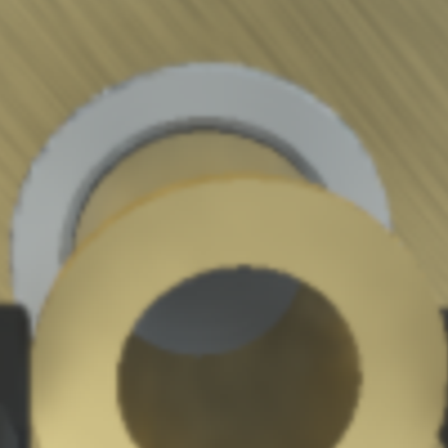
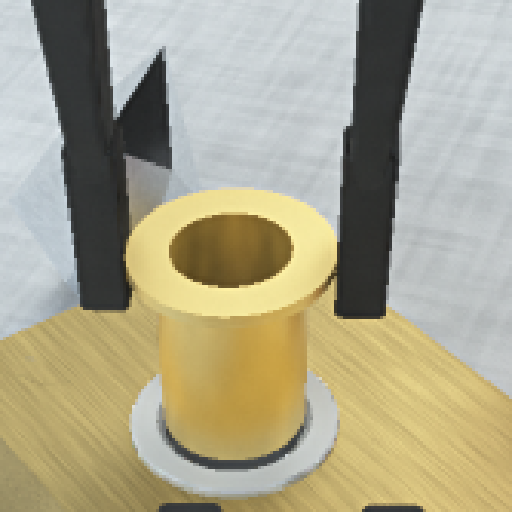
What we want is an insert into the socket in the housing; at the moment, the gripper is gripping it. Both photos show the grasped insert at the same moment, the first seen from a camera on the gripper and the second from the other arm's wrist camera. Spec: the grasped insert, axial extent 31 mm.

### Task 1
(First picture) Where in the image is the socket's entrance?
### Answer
[200, 255]

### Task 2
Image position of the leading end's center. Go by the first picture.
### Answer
[201, 258]

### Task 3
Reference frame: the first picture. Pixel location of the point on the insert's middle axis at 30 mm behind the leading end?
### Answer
[237, 378]

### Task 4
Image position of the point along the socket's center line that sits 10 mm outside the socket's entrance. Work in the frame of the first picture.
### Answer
[211, 290]

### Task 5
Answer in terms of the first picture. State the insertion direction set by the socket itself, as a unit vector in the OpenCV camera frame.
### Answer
[0.01, -0.34, 0.94]

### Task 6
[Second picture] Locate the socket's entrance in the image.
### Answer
[234, 416]

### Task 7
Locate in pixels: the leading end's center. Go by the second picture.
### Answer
[233, 410]

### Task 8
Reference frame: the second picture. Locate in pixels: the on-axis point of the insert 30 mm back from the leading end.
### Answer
[230, 254]

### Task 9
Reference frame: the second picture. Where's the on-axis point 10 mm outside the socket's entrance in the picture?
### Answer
[233, 368]

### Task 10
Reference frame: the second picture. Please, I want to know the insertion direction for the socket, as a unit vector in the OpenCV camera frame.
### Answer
[0.07, 0.67, 0.74]

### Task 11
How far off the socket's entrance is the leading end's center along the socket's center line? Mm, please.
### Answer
1.3 mm

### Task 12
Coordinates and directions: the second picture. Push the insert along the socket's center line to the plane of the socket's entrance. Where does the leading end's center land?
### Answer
[234, 416]

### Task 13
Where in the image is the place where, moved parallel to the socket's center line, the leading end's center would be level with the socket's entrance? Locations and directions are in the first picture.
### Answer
[200, 254]
